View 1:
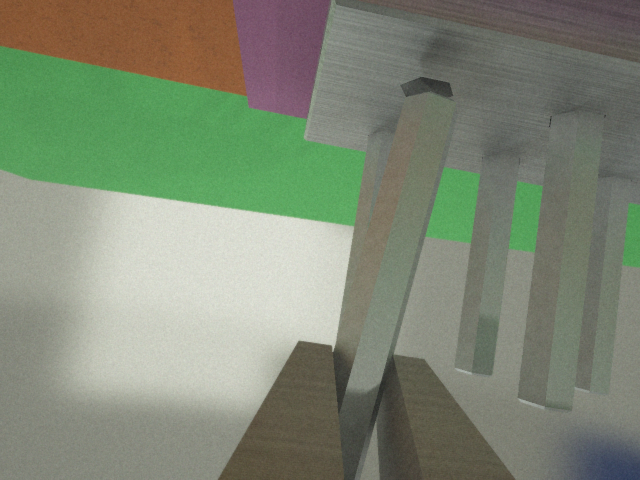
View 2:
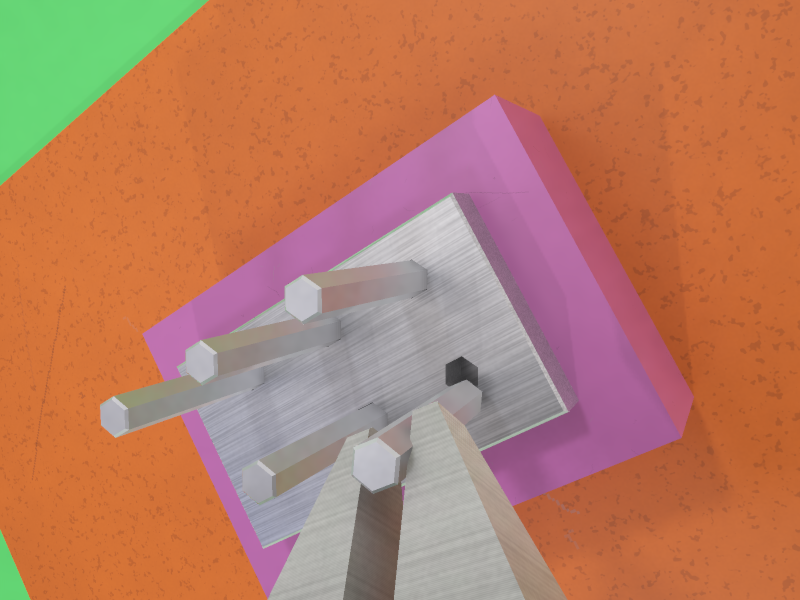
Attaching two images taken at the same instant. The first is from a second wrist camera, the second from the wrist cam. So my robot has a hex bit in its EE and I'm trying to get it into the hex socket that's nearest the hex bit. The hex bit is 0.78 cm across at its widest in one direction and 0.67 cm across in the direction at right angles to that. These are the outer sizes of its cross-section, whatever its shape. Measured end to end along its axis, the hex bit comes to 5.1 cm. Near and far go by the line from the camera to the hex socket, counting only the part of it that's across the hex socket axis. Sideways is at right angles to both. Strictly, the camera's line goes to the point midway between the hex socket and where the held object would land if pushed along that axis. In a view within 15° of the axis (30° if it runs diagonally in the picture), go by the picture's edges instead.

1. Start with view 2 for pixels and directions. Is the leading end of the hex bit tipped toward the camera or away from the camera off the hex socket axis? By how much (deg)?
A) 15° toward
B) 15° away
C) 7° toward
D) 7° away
D

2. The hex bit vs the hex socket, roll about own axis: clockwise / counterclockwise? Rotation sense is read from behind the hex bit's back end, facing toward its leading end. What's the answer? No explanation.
clockwise

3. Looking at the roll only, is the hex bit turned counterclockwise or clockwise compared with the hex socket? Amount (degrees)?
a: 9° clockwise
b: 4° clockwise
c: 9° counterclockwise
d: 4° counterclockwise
b
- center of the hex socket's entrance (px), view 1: (426, 90)
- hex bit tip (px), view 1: (432, 104)
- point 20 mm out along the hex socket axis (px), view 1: (406, 224)
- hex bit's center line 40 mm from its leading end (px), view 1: (351, 395)
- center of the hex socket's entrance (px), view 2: (461, 375)
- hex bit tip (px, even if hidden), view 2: (465, 398)
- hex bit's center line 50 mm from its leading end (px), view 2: (377, 464)
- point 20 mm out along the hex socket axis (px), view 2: (422, 397)
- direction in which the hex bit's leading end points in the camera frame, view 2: [0.31, -0.06, 0.95]
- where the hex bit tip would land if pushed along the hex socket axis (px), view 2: (471, 394)
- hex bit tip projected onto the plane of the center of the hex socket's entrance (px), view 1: (436, 77)
